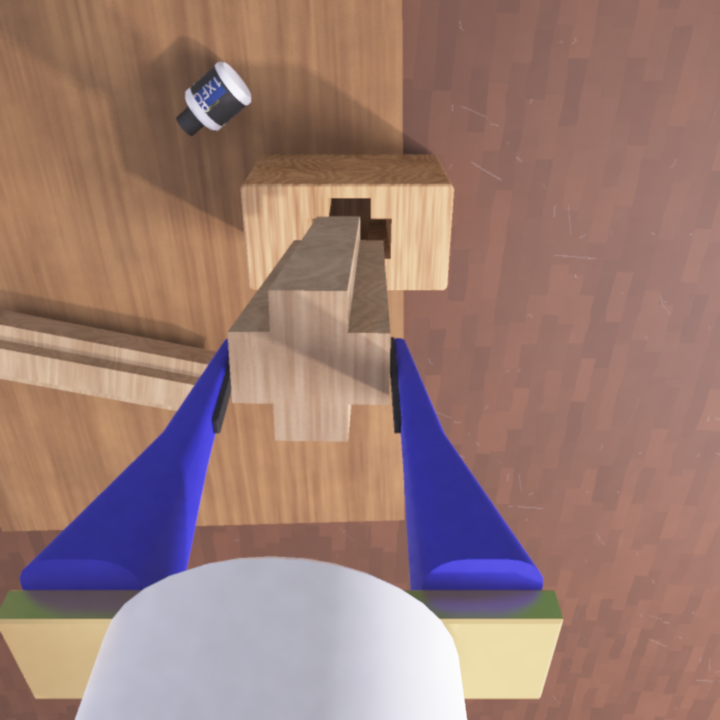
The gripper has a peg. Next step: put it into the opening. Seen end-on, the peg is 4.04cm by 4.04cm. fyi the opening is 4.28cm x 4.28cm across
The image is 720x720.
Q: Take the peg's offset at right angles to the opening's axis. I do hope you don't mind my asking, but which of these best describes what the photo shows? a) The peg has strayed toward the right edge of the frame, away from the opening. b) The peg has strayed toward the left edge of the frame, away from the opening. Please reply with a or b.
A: b

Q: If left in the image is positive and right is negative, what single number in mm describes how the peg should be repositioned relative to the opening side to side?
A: -4.8 mm

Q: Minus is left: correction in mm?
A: 4.8 mm

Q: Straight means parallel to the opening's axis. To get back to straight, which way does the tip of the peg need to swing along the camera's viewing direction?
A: Toward the camera

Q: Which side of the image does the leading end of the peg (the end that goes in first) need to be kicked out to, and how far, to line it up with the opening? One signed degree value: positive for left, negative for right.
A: 1.9°

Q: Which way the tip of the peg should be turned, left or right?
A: It should be turned to the left.

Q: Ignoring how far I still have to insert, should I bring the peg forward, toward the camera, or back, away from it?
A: I should bring it back.

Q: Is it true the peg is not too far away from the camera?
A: Yes

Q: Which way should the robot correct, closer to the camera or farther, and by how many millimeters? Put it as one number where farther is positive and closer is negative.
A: +2.6 mm
